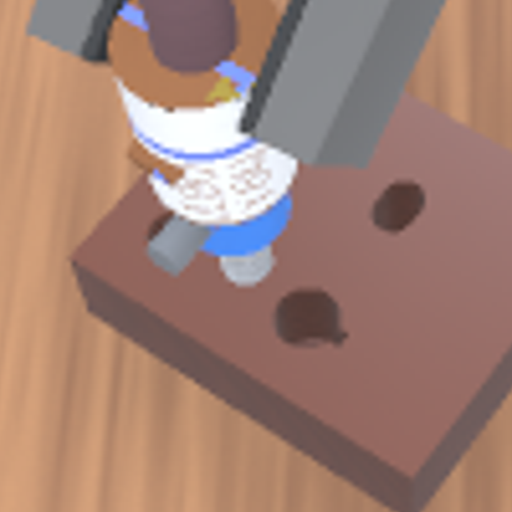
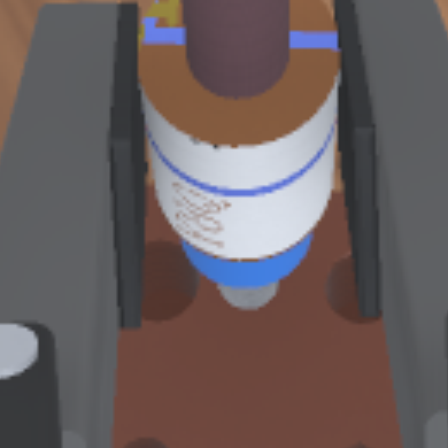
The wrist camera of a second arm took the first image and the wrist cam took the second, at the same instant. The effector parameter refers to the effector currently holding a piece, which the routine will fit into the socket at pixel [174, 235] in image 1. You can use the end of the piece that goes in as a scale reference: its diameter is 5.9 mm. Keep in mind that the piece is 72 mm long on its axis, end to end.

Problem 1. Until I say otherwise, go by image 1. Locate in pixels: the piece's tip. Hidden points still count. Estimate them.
[247, 263]
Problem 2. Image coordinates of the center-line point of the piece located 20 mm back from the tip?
[226, 172]
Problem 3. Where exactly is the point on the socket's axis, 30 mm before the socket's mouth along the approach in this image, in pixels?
[139, 88]
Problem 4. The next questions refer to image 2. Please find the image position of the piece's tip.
[248, 279]
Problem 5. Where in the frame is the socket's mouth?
[360, 287]
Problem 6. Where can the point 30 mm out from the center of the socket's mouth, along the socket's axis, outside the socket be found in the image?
[364, 153]
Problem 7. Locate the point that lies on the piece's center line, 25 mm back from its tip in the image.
[243, 160]
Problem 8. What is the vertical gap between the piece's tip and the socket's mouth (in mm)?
2.9
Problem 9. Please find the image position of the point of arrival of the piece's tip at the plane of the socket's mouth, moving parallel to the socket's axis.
[249, 291]
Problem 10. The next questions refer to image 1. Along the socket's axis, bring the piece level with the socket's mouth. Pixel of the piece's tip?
[249, 275]
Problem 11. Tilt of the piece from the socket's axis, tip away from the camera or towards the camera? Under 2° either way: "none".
none
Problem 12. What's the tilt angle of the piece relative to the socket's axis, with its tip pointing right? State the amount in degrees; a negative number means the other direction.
2
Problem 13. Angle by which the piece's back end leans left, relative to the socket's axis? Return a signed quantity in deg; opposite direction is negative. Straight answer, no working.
2
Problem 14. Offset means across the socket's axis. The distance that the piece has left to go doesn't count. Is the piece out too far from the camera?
No
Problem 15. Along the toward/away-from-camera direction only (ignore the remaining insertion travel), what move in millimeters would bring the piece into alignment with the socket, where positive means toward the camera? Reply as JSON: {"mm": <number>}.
{"mm": -7.5}
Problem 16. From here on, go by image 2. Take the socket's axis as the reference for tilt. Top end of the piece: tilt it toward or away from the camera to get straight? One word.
toward
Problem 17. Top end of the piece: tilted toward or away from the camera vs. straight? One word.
away
